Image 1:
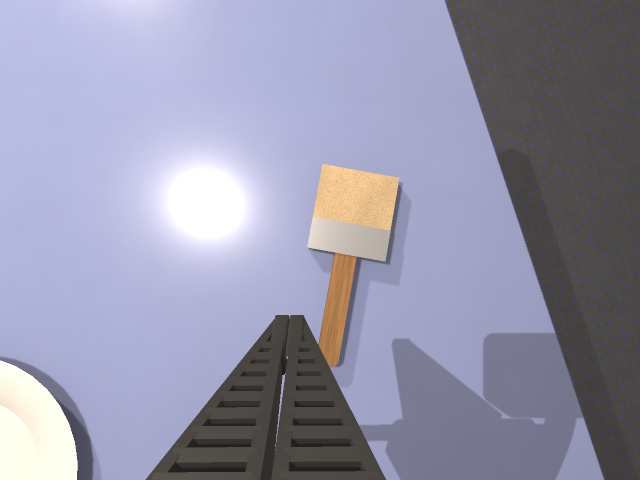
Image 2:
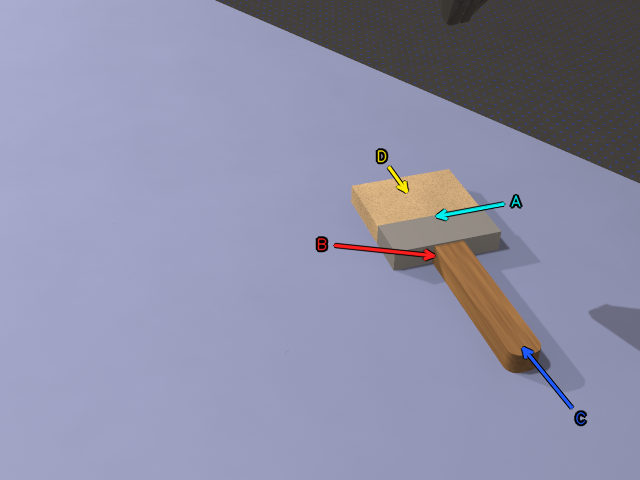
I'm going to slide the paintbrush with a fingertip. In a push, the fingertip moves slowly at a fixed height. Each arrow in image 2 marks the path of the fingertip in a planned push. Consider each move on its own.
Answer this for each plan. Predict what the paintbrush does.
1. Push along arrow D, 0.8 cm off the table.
It slides along with almost no turn.
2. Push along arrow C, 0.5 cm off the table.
It slides along with almost no turn.
